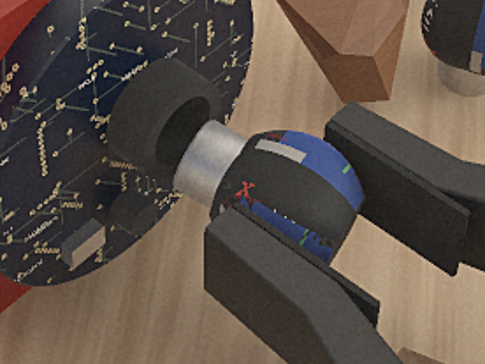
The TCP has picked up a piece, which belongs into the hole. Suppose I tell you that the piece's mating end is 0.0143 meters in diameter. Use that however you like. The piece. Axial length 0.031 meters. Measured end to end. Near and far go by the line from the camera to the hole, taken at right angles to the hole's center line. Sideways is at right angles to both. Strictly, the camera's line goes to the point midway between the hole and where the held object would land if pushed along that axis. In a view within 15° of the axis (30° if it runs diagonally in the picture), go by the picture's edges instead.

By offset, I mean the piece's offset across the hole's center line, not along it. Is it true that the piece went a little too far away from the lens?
Yes
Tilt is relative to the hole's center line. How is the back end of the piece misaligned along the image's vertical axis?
Tilted up
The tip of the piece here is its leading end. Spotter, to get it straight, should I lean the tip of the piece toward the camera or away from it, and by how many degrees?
Away from the camera, 16°
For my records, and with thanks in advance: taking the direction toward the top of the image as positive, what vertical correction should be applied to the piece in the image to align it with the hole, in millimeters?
+2 mm
